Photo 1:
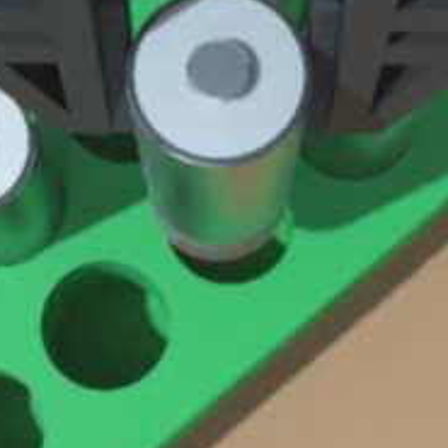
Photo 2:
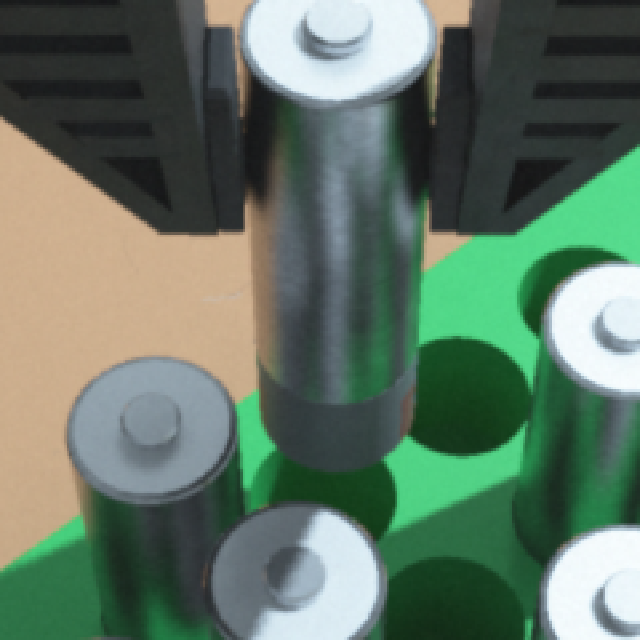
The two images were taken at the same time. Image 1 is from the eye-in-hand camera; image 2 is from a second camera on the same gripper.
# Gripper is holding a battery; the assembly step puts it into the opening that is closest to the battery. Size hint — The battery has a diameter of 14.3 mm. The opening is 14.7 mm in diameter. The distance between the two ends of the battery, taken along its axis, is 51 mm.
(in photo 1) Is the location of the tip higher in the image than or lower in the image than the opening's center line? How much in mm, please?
Higher, 0.1 mm
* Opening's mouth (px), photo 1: (229, 220)
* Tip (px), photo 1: (218, 193)
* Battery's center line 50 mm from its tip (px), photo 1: (219, 74)
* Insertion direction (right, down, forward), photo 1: [0.02, 0.20, 0.98]
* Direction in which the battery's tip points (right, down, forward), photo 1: [0.02, 0.20, 0.98]
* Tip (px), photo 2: (336, 407)
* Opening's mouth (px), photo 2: (323, 496)
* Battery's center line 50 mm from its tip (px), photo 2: (337, 31)
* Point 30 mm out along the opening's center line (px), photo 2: (322, 324)
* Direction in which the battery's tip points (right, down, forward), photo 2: [0.02, 0.59, 0.80]
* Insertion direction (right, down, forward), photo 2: [0.02, 0.59, 0.80]
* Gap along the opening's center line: 16.8 mm
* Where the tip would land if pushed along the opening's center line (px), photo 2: (336, 497)
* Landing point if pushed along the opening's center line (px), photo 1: (218, 219)
